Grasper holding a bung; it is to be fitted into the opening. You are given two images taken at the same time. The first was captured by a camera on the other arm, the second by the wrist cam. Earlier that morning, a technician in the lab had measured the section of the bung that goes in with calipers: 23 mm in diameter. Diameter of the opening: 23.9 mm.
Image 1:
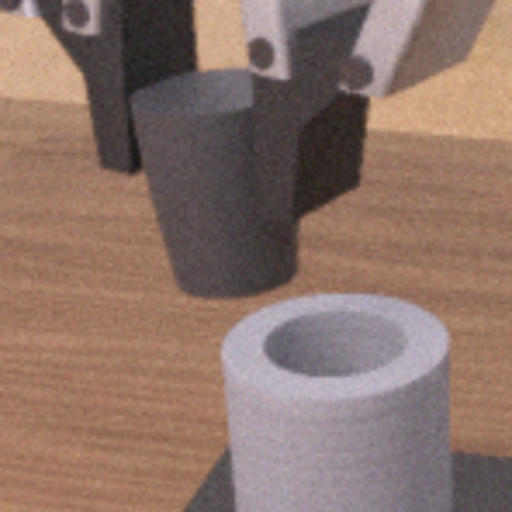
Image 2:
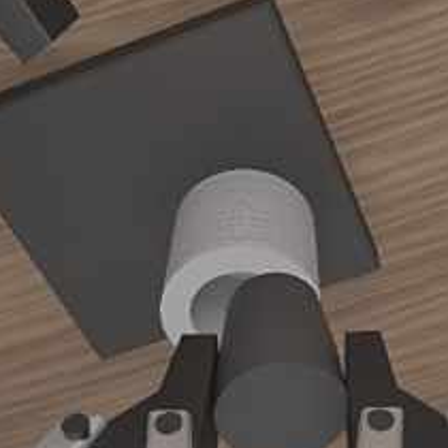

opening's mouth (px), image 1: (335, 342)
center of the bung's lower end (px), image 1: (237, 273)
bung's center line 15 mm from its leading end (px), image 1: (225, 183)
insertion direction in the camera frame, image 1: [0.04, 0.90, 0.43]
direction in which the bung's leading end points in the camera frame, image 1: [0.09, 0.91, 0.40]
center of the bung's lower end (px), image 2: (273, 310)
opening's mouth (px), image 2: (241, 313)
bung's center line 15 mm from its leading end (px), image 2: (278, 358)
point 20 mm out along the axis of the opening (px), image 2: (238, 373)
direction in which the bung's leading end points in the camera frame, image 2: [-0.10, -0.50, 0.86]
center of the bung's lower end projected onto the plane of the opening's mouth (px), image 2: (273, 264)
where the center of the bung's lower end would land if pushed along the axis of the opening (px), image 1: (245, 364)
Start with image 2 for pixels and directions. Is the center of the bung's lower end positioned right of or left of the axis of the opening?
right
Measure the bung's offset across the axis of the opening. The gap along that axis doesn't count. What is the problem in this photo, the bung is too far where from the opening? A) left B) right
B
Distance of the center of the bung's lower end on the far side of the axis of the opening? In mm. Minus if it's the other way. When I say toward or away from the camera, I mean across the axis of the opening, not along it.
-14
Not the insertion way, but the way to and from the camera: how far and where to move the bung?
14 mm farther from the camera
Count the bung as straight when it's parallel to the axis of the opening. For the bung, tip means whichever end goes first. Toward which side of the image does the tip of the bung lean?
Left
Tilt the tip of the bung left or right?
Right
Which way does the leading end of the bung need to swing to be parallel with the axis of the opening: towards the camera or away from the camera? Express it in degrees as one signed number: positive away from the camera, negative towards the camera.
-1
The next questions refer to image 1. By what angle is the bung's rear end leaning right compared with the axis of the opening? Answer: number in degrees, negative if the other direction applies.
-3
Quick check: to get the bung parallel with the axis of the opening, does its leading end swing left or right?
left
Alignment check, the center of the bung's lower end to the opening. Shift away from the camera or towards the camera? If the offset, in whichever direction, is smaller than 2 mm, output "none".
away
